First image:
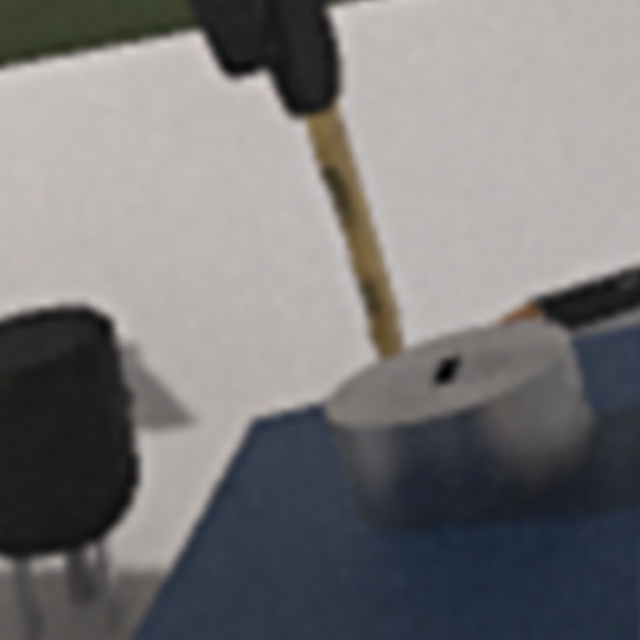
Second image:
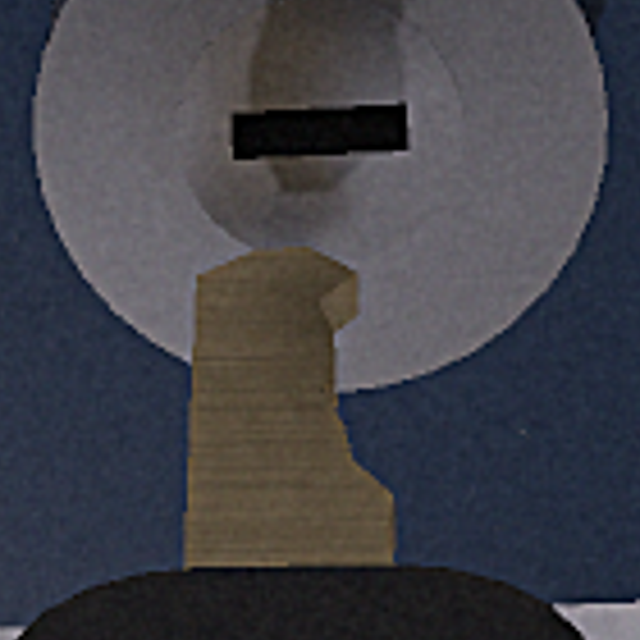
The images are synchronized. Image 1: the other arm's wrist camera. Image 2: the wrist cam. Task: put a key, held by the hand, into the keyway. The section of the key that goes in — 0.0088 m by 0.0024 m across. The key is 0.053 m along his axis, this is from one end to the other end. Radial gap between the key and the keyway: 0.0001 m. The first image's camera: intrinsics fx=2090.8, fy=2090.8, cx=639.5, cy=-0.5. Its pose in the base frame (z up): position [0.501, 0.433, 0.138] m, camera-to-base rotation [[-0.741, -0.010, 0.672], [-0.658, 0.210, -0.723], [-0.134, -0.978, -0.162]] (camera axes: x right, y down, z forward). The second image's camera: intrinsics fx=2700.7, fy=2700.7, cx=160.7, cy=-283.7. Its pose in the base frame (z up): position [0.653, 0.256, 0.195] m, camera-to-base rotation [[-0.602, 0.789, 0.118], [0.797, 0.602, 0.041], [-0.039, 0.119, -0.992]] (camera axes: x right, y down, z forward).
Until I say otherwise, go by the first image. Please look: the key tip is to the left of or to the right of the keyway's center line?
left
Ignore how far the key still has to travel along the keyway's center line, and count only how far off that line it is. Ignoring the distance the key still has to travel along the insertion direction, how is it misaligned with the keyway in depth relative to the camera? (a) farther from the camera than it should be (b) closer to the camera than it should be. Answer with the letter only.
a
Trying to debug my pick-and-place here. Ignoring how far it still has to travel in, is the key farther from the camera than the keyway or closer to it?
Farther
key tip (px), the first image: (391, 353)
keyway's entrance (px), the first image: (447, 371)
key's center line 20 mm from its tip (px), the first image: (345, 193)
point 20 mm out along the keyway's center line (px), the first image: (400, 210)
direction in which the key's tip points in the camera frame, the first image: [0.25, 0.95, 0.16]
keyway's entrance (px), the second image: (319, 131)
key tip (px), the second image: (284, 269)
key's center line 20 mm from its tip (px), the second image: (290, 469)
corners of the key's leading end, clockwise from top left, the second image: (257, 248), (309, 247), (311, 290), (259, 291)
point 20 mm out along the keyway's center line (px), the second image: (331, 306)
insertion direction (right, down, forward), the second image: [0.03, -0.24, 0.97]
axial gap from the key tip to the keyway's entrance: 3.0 mm
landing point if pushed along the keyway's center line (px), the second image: (283, 244)
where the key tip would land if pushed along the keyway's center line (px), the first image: (398, 377)
